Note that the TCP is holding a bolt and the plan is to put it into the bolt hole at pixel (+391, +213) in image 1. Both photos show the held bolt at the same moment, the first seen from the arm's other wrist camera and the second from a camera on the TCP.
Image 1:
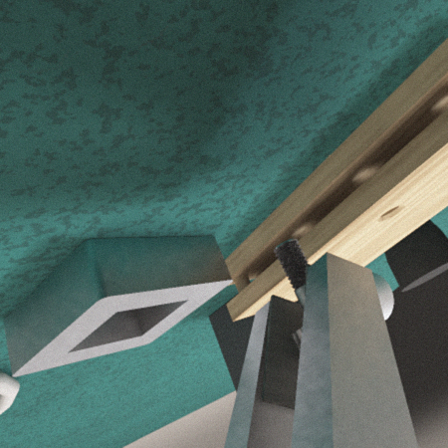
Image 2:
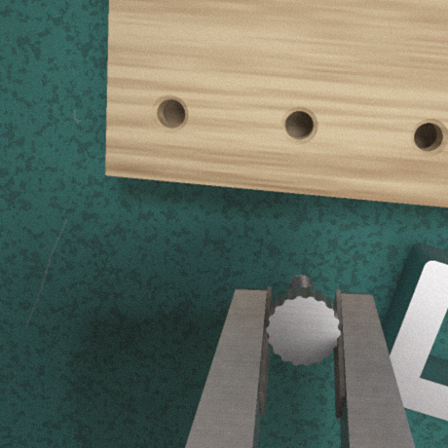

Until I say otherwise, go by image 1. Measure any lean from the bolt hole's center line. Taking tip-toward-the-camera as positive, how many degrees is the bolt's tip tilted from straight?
3 degrees

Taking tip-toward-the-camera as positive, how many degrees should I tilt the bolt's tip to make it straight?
-3 degrees

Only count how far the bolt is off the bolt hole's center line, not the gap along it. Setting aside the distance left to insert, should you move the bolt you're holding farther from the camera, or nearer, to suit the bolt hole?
Farther

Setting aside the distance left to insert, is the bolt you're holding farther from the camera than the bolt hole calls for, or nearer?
Nearer
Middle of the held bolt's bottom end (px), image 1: (285, 244)
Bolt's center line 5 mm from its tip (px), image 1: (295, 264)
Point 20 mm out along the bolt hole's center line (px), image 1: (431, 278)
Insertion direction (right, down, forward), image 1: [-0.43, -0.79, 0.44]
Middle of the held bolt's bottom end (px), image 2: (301, 286)
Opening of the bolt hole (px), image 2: (299, 125)
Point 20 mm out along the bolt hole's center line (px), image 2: (298, 134)
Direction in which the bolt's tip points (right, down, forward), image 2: [0.01, -0.12, 0.99]
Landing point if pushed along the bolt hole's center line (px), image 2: (301, 283)
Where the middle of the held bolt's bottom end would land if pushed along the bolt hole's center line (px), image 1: (282, 239)

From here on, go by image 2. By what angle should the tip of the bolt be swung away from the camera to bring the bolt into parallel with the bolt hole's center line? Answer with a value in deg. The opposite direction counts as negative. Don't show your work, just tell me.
-3

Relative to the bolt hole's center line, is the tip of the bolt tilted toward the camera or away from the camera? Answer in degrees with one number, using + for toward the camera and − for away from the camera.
-3

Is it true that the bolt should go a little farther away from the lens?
No

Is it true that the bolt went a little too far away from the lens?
Yes
